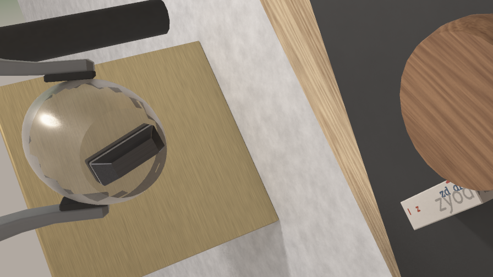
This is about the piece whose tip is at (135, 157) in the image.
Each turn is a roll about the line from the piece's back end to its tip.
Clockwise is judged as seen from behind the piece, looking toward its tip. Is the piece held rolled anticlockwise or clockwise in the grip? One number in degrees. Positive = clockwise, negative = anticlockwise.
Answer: 24
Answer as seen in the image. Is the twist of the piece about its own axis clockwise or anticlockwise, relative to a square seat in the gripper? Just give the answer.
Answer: anticlockwise
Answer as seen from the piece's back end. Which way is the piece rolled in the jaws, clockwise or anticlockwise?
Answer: clockwise
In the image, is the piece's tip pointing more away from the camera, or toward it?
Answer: toward
